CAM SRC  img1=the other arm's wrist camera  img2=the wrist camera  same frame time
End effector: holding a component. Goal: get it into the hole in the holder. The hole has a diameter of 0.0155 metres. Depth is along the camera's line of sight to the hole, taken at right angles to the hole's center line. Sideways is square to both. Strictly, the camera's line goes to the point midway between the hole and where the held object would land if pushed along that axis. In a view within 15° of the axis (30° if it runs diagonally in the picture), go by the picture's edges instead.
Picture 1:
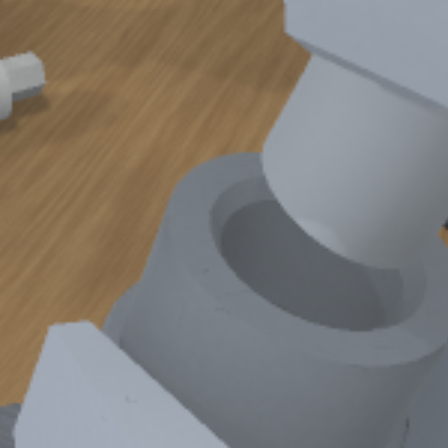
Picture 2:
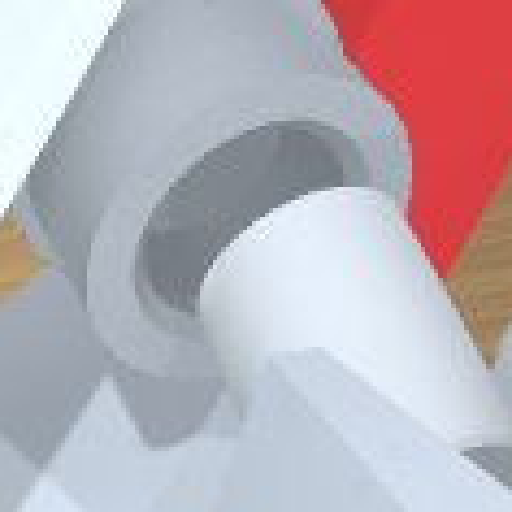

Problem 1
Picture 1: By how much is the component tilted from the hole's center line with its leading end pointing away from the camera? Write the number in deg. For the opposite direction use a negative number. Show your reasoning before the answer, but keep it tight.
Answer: If it were straight, the component would be seen about 61° from end-on
It's seen about 60° from end-on
Its rear end leans 61 - 60 = 1° toward the camera, so its leading end points away from the camera
=> 1
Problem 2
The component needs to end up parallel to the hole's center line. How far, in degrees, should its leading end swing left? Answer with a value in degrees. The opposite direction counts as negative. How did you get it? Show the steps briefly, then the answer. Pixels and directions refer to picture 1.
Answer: Leading end at [347, 192]
10 mm back along its center line: [414, 82]
If it were straight, that would be at [393, 70]
The difference has a component of 23.5 px right
At about 13.58 px/mm, that's 23.5 / 13.58 = 1.7 mm
Its rear end leans asin(1.7 / 10) = 10° that way, so its leading end points left
=> -10
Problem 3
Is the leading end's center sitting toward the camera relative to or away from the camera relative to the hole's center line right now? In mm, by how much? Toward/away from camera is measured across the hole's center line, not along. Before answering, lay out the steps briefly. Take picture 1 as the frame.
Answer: Picture 1: leading end at [347, 192], hole at [320, 247]
Picture 2: leading end at [302, 269], hole at [255, 236]
Let g be the gap along the axis, d the offset away from picture 1's camera, and s the offset to the right in picture 1
s ≈ 0.2 mm
In picture 1 it looks 4.3 mm out along the axis: 0.85 g + 0.52 d = 4.3
In picture 2 it looks 1.2 mm across the axis (right is positive): 0.82 d - 0.57 s = 1.2
Solving: g = 4.1 mm, d = 1.6 mm
=> 1.6 mm away
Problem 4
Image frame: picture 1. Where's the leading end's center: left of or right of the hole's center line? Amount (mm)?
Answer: 0.2 mm right
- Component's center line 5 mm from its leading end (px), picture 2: [330, 327]
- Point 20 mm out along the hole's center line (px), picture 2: [391, 435]
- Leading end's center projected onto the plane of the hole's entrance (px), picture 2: [276, 234]
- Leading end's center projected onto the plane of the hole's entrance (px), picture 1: [327, 237]
